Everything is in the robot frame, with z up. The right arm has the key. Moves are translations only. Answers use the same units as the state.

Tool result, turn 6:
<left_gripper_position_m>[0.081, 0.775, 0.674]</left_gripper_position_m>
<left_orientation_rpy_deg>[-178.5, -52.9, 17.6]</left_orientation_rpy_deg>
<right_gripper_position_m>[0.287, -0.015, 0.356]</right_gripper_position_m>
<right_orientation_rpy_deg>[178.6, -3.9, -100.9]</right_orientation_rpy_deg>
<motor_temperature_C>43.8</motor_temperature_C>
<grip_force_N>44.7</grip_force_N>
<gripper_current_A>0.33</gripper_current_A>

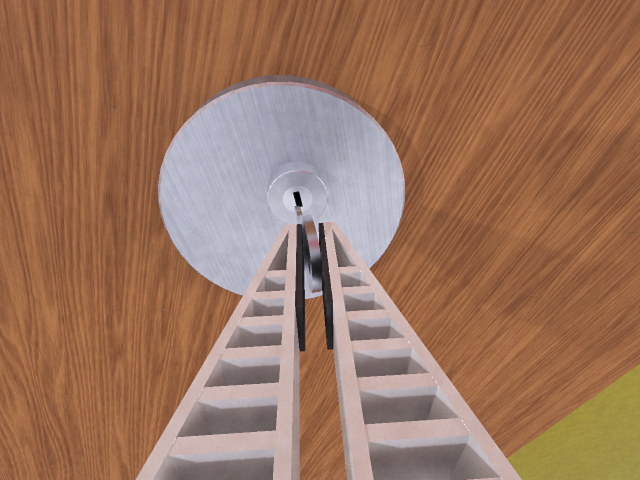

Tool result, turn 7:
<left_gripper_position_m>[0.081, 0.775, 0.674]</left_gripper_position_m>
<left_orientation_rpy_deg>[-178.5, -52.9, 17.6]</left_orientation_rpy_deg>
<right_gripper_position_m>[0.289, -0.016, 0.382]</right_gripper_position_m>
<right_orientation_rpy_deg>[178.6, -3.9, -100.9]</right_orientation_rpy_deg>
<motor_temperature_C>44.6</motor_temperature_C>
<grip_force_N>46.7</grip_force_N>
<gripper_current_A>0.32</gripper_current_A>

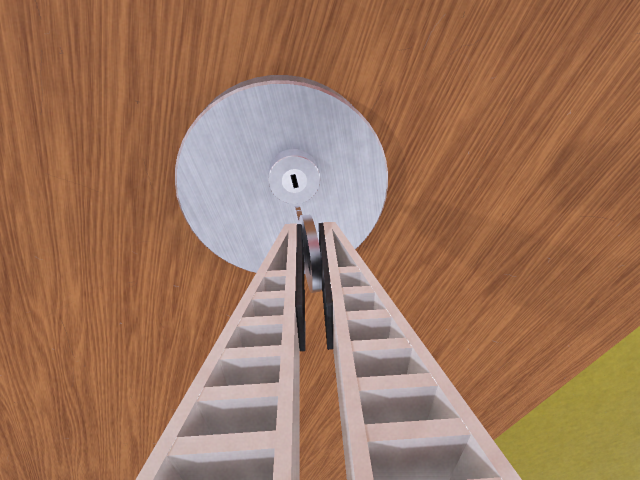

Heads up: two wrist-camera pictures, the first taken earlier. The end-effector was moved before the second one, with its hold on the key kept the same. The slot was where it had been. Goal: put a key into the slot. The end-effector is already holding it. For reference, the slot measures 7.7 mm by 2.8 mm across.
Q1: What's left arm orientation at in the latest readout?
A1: [-178.5, -52.9, 17.6]

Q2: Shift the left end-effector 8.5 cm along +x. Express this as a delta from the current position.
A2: [0.085, 0.000, 0.000]
